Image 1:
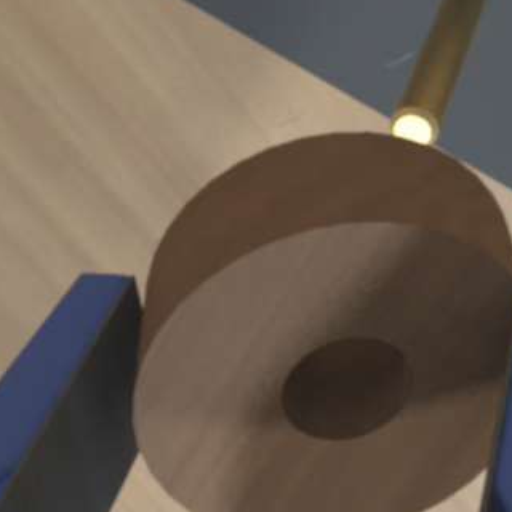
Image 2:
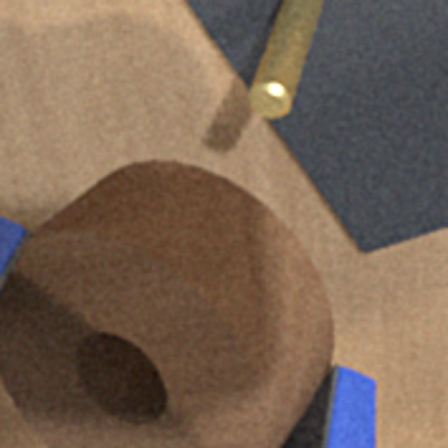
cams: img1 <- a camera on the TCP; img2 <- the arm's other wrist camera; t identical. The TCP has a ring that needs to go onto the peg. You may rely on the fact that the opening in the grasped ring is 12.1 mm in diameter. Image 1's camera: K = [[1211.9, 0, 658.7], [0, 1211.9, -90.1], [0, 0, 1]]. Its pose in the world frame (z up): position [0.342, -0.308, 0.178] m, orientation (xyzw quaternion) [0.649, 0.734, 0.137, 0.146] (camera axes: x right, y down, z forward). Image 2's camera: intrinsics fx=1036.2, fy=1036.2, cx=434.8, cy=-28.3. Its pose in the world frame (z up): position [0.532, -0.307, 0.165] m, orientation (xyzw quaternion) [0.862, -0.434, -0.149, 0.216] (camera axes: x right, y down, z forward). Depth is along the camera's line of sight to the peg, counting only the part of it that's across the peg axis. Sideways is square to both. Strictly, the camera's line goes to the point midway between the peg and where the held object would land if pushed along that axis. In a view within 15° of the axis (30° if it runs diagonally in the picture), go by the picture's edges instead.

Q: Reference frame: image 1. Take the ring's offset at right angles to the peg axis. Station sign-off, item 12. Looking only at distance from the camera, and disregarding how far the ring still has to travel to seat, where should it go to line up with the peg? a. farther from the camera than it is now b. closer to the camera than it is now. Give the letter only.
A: a

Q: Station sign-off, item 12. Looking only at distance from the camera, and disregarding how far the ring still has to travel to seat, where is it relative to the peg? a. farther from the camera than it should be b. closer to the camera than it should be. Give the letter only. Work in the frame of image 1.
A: b

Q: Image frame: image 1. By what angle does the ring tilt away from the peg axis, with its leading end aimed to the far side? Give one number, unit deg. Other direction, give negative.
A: +8

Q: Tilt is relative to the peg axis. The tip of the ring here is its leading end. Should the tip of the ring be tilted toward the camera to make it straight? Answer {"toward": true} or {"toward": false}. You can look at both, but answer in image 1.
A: {"toward": true}

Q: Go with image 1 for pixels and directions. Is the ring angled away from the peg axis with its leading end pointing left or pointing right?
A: Left

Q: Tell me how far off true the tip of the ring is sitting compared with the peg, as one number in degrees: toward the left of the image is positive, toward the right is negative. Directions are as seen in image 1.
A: 18°

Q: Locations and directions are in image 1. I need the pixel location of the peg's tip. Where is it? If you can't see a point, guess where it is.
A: (412,131)

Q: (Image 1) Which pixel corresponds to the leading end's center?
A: (337,283)

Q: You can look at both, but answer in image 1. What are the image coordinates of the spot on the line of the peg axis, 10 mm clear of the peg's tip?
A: (394,176)

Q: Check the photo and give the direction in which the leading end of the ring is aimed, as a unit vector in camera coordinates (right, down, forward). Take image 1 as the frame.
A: [-0.30, -0.37, 0.88]

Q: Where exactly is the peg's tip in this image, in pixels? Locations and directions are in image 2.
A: (268,104)

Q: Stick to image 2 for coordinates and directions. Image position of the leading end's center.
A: (199,293)

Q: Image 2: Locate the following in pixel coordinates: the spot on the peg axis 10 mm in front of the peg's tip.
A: (253,147)

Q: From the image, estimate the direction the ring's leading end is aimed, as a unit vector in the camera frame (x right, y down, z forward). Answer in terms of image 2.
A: [0.36, -0.33, 0.87]

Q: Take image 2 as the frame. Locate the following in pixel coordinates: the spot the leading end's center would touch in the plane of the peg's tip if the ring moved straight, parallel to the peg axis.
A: (259,120)

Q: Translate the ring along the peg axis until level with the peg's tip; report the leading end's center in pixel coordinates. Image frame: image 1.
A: (409,108)

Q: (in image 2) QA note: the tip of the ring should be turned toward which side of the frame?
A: Left

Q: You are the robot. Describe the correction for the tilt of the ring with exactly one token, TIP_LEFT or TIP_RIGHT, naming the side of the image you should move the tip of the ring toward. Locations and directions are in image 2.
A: TIP_LEFT
